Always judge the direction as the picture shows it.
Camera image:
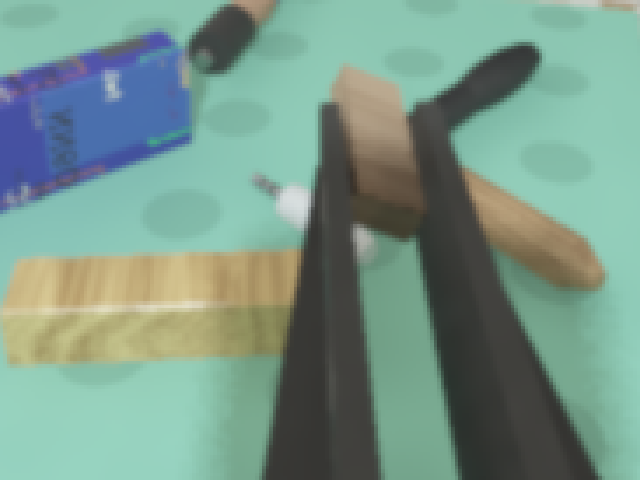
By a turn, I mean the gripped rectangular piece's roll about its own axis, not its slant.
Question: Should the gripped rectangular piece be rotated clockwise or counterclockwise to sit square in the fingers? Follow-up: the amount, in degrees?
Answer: Counterclockwise, 24°
